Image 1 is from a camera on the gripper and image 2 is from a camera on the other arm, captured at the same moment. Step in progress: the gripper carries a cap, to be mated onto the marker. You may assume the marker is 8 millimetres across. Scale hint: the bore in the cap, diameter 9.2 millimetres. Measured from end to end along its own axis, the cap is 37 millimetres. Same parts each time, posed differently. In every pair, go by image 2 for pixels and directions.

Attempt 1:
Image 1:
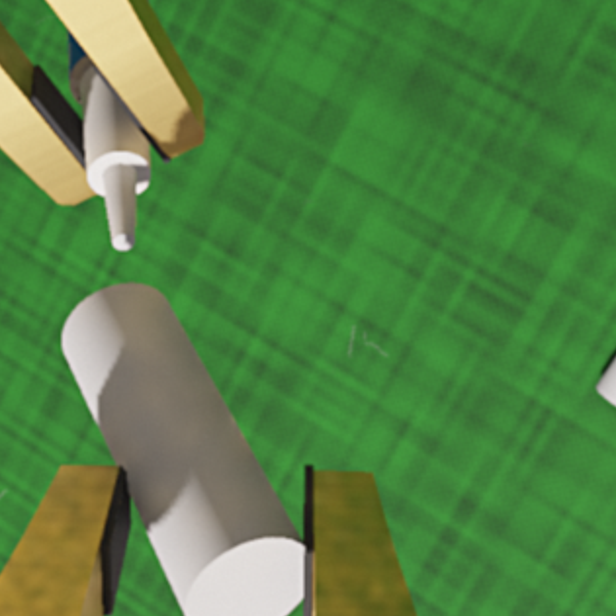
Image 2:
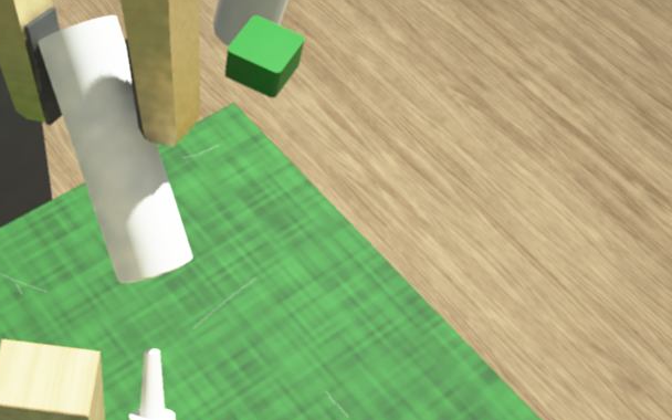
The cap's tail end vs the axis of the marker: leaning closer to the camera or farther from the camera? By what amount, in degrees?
Farther, 1.7°
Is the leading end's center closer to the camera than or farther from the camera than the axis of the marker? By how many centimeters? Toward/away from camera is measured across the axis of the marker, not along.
Closer, 0.2 cm
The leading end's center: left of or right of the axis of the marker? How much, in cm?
Right, 0.1 cm
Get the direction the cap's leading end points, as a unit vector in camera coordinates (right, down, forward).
[0.31, 0.93, 0.19]

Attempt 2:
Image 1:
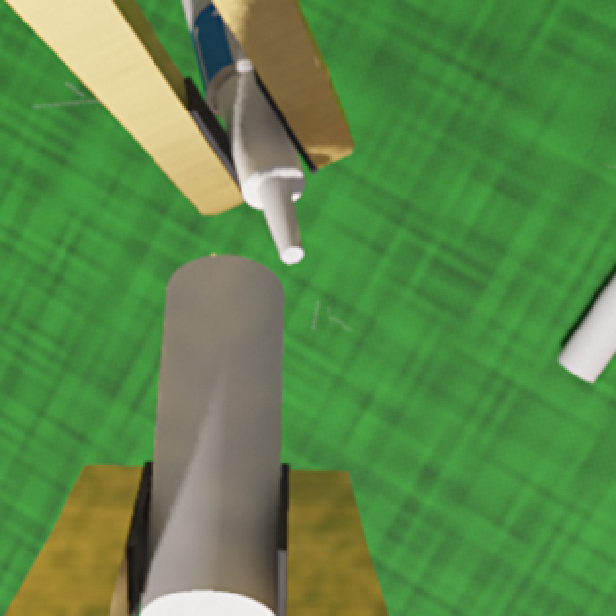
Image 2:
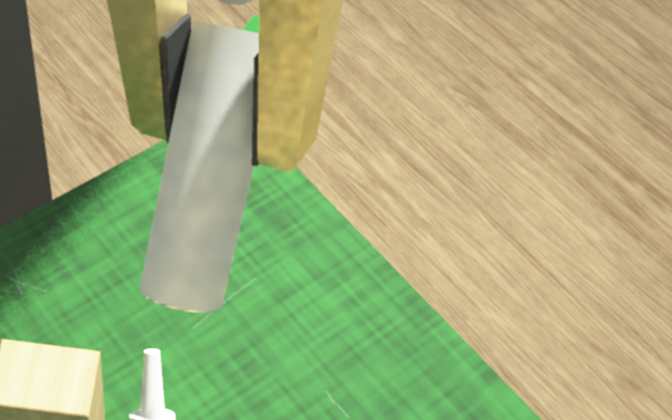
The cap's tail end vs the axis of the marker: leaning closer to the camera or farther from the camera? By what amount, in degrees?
Closer, 4.0°
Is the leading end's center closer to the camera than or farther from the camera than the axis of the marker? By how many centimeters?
Closer, 1.2 cm
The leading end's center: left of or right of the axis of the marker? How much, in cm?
Right, 0.4 cm
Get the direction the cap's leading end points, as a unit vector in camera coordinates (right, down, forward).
[-0.20, 0.94, 0.29]

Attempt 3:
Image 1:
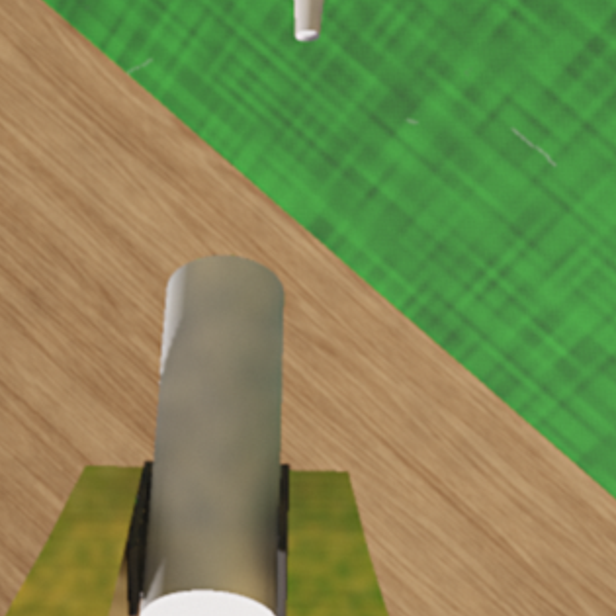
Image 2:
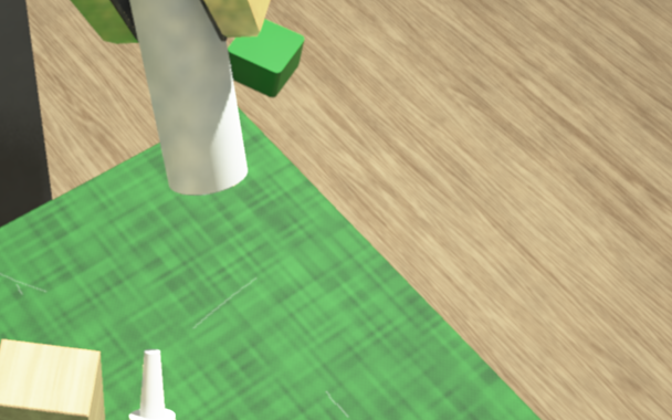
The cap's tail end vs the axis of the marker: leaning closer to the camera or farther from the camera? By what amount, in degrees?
Closer, 18.6°
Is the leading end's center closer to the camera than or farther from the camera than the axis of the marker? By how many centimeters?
0.0 cm
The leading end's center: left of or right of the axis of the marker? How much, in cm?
Right, 0.8 cm
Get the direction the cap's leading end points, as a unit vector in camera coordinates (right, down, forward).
[0.20, 0.84, 0.51]

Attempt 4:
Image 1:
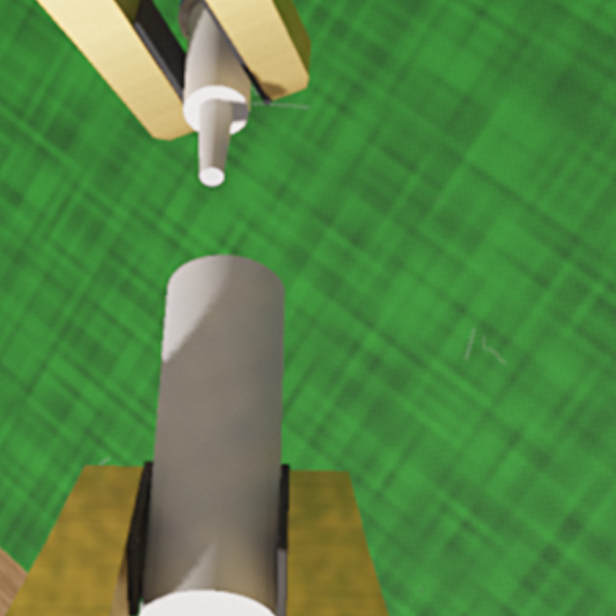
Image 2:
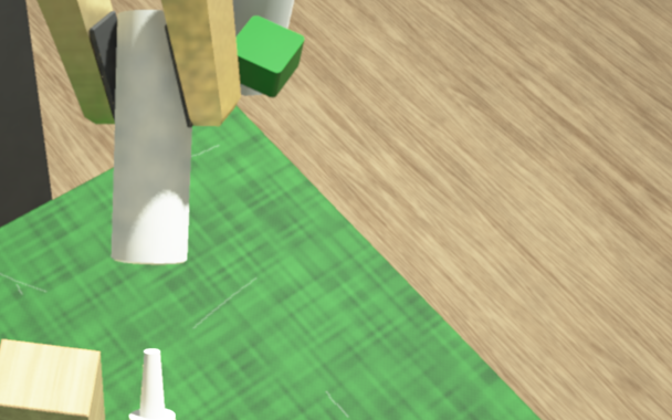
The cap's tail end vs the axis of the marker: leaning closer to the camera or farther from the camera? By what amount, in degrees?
Farther, 3.4°
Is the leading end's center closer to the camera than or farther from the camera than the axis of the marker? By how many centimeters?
Farther, 0.3 cm
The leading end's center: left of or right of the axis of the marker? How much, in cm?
0.0 cm
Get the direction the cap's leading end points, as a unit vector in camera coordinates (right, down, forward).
[-0.04, 0.98, 0.17]

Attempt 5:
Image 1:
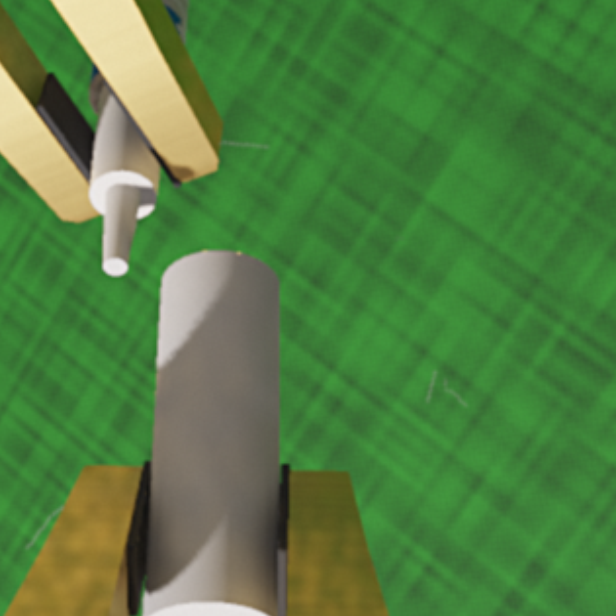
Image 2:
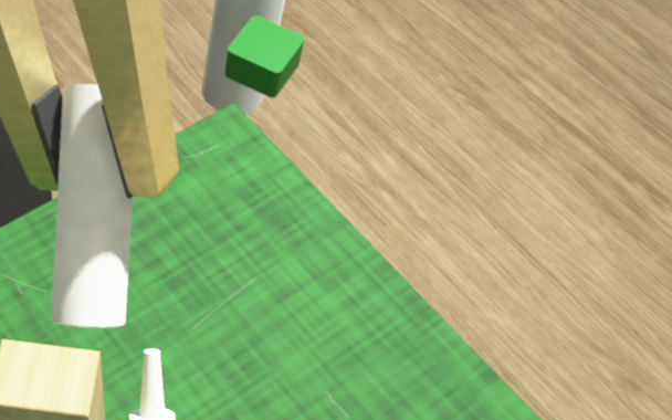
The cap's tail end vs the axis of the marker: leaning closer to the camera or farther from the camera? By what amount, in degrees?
Farther, 7.2°
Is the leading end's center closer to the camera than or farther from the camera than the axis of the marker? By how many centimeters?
Farther, 0.5 cm
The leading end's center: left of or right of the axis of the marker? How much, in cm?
Left, 1.0 cm
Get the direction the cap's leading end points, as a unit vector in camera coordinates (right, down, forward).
[-0.06, 0.99, 0.10]
